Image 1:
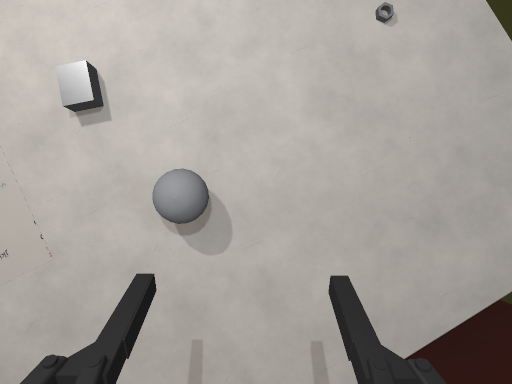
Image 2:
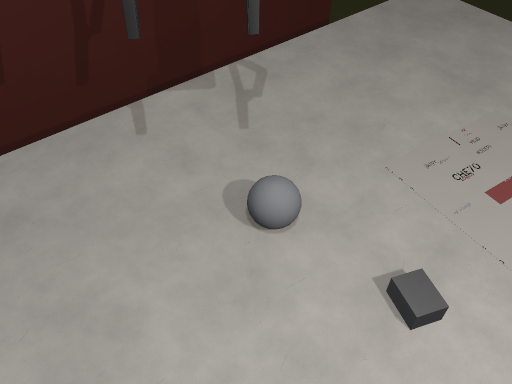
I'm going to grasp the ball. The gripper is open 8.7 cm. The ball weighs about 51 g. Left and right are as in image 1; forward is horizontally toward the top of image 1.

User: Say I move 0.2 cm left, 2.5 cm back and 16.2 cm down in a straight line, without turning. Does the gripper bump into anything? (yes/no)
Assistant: no
